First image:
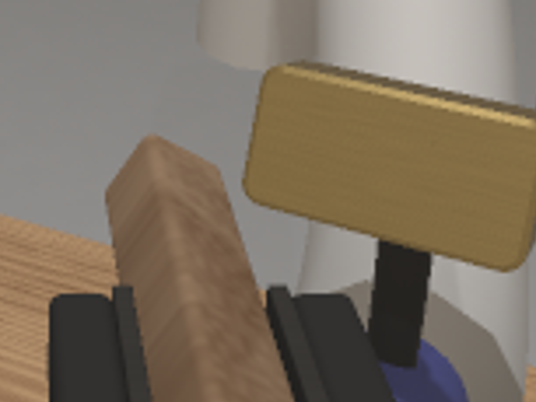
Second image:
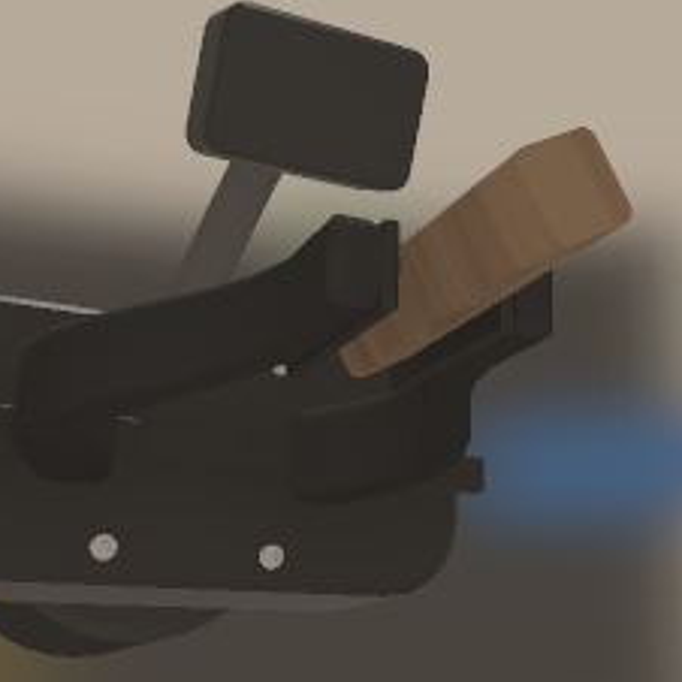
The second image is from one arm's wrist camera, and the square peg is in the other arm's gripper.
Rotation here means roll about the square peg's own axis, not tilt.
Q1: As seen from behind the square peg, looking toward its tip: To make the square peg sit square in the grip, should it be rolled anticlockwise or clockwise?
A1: Anticlockwise

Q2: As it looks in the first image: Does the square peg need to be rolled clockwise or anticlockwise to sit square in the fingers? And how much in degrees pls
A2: Anticlockwise, 30 degrees
